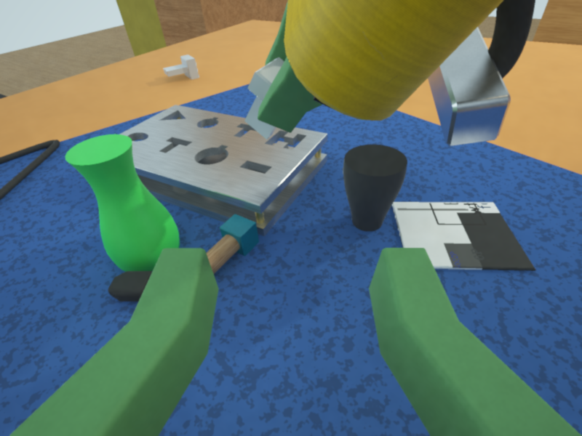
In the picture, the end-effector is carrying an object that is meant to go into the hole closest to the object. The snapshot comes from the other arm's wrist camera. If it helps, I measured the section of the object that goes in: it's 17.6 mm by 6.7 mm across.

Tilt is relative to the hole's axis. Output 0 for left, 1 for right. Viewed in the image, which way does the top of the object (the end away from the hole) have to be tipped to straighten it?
0

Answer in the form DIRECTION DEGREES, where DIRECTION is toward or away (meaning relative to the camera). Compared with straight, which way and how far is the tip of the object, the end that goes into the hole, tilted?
away 23

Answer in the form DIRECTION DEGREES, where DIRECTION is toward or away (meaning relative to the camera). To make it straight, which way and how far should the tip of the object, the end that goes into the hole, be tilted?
toward 23

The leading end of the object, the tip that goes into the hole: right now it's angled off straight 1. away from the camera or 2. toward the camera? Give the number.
1

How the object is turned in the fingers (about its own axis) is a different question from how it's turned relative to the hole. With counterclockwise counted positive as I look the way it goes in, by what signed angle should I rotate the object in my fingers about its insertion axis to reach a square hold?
28°

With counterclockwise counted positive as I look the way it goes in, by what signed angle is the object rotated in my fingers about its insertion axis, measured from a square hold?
-28°

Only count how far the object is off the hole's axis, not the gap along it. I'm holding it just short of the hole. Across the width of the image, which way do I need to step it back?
To the left.

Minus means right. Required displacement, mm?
5 mm
